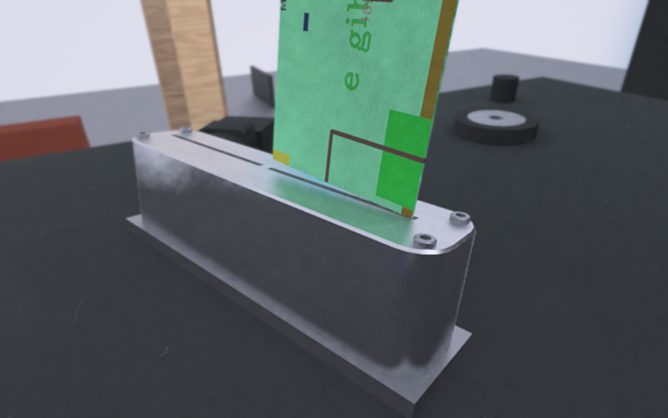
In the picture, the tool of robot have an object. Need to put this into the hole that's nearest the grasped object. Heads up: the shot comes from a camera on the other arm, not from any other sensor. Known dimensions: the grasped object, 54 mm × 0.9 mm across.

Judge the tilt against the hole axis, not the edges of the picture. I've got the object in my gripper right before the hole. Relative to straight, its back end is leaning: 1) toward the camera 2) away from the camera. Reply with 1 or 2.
1
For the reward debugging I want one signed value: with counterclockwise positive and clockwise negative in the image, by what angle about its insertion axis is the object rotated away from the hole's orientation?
-2°
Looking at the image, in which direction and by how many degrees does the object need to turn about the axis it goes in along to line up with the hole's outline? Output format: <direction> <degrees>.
counterclockwise 2
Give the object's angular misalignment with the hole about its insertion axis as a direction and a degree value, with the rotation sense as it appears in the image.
clockwise 2 deg
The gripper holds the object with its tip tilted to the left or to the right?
The tip is tilted to the left.
